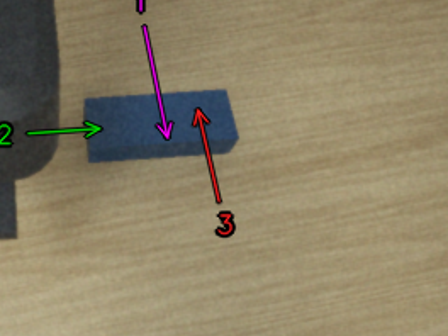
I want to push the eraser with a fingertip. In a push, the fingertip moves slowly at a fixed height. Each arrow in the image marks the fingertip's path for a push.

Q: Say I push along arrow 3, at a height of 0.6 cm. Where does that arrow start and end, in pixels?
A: From (219, 201) to (198, 110)

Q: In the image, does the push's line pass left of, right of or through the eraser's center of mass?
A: Right of it

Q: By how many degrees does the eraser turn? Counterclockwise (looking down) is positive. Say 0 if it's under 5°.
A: 46
